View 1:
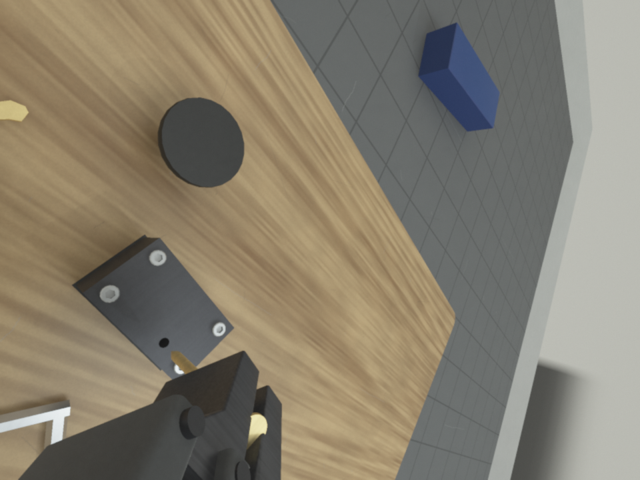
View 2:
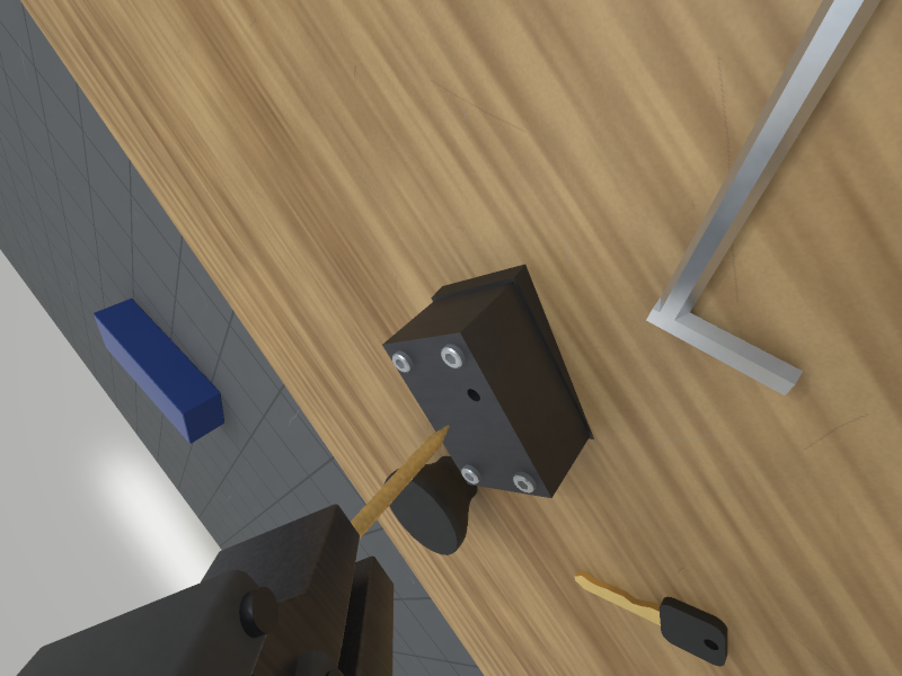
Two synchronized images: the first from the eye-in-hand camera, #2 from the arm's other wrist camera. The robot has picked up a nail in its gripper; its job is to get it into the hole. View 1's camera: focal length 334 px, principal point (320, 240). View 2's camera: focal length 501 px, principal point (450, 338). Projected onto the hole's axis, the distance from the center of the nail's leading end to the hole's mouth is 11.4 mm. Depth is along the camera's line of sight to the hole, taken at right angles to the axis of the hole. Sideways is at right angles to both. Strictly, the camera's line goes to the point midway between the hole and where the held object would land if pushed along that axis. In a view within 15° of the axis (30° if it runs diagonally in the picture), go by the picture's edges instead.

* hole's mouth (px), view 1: (164, 342)
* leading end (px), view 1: (171, 351)
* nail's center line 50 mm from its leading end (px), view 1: (232, 413)
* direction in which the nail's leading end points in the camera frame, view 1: [-0.64, -0.05, 0.76]
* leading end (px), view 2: (448, 426)
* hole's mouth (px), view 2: (473, 395)
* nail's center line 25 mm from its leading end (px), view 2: (376, 506)
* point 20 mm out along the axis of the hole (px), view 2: (423, 451)
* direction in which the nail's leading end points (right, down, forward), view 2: [0.57, -0.53, 0.63]
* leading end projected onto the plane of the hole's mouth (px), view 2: (475, 395)
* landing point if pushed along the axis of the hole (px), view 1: (162, 343)
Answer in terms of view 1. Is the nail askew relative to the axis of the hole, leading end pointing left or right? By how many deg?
right, 1 degree
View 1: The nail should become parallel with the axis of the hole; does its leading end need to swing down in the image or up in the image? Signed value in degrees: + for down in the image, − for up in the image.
2
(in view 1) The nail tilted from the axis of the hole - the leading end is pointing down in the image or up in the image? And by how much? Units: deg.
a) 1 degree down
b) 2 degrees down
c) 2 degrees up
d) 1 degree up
c
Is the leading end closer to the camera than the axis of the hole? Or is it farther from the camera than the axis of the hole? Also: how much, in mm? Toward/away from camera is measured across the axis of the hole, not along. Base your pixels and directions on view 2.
closer, 0.5 mm
